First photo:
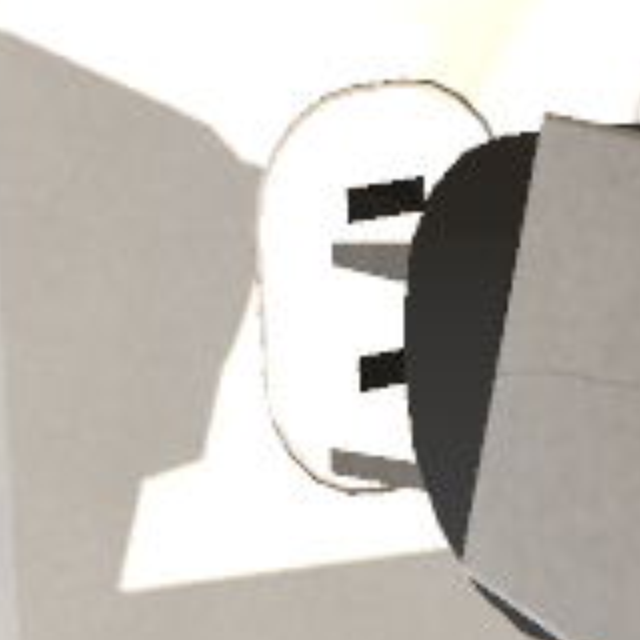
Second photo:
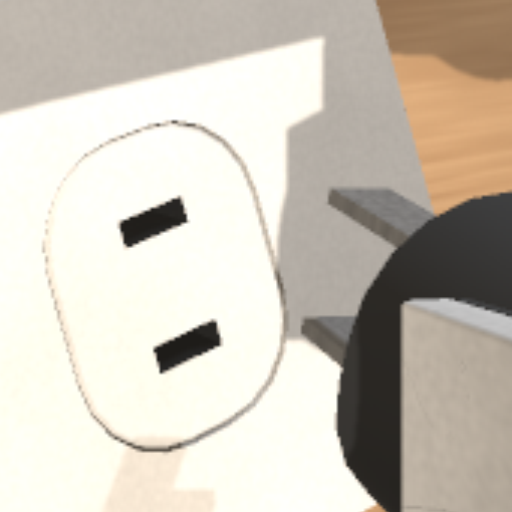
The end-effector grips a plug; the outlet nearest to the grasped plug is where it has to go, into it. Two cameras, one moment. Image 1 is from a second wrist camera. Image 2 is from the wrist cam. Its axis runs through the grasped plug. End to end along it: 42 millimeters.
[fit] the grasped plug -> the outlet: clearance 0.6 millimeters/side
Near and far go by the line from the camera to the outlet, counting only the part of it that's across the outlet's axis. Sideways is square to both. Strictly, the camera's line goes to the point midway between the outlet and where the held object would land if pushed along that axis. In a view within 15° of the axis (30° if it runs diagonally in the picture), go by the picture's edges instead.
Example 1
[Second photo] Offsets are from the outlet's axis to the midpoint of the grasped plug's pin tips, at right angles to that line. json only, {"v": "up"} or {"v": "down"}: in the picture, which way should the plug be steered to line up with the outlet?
{"v": "down"}
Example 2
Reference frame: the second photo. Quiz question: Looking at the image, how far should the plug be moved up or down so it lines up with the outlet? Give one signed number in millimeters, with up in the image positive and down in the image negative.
-7 mm
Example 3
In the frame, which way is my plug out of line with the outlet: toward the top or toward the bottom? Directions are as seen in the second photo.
top
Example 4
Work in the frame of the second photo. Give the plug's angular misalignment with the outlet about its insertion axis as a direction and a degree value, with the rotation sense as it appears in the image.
clockwise 19 deg
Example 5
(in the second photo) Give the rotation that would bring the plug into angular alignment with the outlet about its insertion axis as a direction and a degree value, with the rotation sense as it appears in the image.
anticlockwise 19 deg
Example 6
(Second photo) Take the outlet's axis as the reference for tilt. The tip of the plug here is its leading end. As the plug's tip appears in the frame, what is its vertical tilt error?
Tip tilted up
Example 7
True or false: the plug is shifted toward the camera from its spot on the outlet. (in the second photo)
False
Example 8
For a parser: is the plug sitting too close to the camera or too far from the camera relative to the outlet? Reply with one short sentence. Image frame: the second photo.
It is too far from the camera.
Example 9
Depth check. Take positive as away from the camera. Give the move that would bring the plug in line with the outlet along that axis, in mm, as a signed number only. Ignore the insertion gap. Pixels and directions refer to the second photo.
-9
